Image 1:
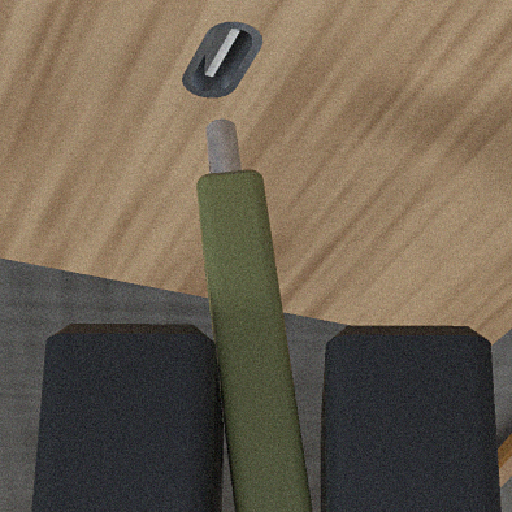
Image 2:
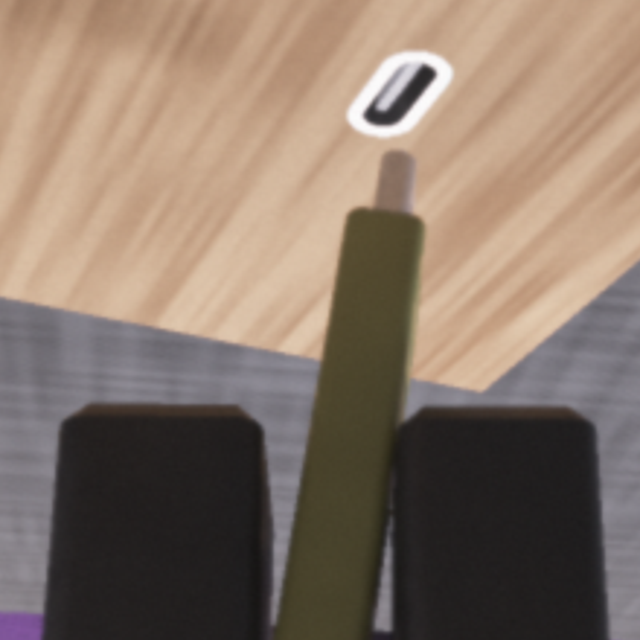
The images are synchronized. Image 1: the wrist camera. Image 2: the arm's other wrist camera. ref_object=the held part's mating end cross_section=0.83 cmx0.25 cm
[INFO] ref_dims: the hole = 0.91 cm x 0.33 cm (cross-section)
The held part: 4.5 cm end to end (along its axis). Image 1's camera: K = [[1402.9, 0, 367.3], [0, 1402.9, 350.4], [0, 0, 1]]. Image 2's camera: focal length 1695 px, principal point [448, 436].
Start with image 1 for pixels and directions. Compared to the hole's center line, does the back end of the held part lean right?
yes
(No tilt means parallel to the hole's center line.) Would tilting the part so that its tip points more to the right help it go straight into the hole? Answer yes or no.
yes
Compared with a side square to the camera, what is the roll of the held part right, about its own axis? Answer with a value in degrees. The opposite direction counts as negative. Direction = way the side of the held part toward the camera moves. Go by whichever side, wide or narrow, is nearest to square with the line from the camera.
2
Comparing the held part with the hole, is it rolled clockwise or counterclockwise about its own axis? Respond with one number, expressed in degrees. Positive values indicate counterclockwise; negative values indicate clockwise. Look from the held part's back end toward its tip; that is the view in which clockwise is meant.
22
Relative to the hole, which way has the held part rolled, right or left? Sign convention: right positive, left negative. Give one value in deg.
-22
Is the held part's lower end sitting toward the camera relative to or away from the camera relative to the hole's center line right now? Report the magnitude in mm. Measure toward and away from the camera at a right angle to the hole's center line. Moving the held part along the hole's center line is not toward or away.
away, 1 mm
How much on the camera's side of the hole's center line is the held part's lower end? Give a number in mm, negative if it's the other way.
-1
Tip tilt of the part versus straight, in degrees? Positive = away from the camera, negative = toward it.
-2°
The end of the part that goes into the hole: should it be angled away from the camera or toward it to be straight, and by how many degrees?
Away from the camera, 2°
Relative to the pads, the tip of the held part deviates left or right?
left
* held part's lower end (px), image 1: [221, 145]
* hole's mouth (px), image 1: [221, 61]
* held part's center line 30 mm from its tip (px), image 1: [266, 478]
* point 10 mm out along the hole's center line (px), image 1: [220, 156]
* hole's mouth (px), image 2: [399, 94]
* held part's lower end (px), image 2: [397, 182]
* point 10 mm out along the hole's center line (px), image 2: [397, 215]
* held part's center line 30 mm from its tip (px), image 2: [335, 581]
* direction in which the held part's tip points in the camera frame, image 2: [0.12, -0.89, 0.44]
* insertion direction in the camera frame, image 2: [0.00, -0.92, 0.39]
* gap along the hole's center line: 8 mm
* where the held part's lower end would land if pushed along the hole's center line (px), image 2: [398, 85]
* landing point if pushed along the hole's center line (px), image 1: [222, 69]
